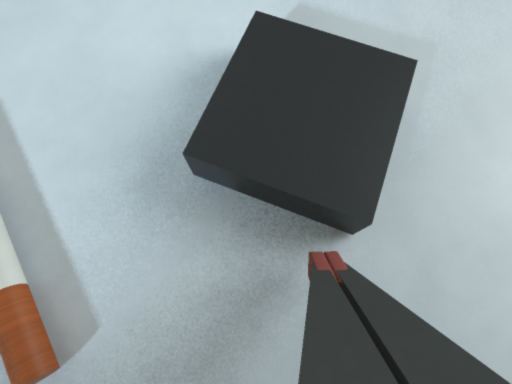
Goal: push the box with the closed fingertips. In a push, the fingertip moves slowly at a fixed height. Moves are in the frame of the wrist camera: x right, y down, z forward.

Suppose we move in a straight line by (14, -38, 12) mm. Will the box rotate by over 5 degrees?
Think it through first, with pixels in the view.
The push goes from (322, 263) to (346, 179).
In the view, it goes mostly up.
The center of mass is at (302, 119).
The push's line passes right of the center of mass.
Pushing up, right of the center of mass, turns it counterclockwise.
Answer: Yes.
